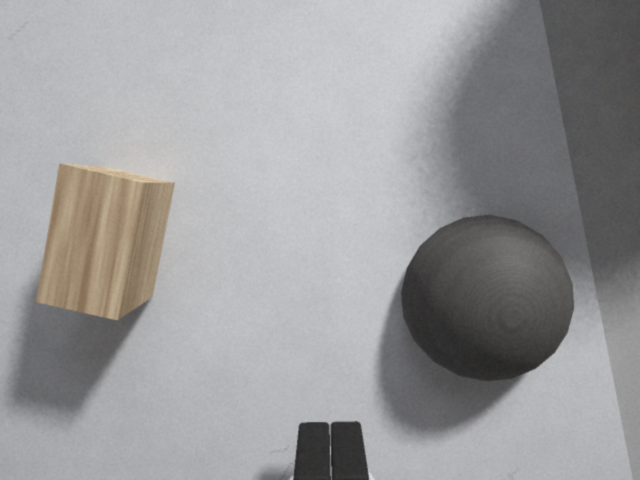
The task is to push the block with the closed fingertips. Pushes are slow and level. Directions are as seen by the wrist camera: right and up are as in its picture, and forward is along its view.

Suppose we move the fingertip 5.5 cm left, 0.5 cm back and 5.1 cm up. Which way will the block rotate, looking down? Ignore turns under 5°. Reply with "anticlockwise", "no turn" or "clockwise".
clockwise

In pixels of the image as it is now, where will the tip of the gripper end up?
(127, 263)

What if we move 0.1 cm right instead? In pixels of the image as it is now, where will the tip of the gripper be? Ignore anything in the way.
(335, 444)

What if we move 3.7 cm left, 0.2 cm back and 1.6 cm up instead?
(195, 388)

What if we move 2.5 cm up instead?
(330, 356)

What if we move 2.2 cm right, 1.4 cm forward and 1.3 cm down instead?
(401, 467)
